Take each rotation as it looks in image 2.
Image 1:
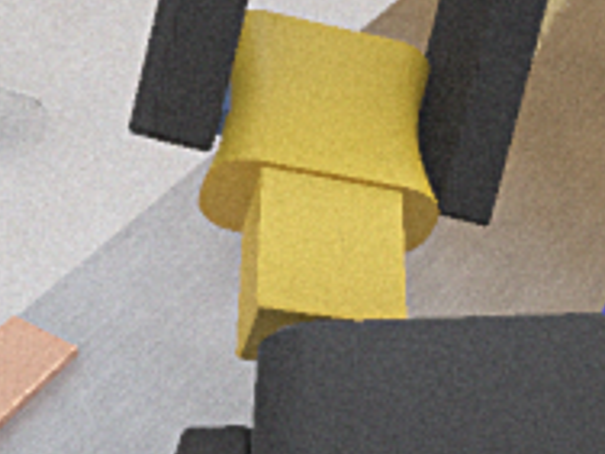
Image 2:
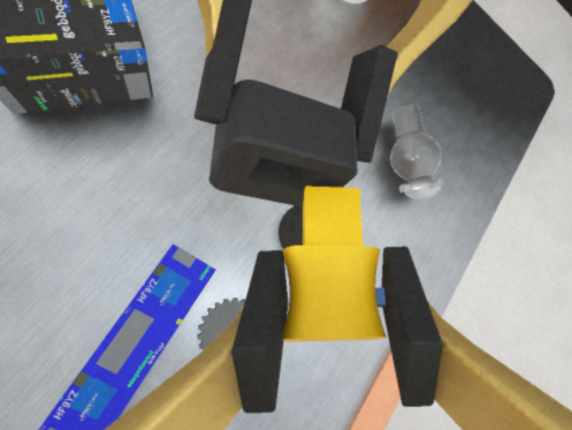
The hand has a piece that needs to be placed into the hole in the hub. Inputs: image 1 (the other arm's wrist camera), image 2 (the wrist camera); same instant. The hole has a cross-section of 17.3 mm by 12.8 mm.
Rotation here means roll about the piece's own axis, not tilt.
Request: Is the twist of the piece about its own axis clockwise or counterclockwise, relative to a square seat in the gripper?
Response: clockwise
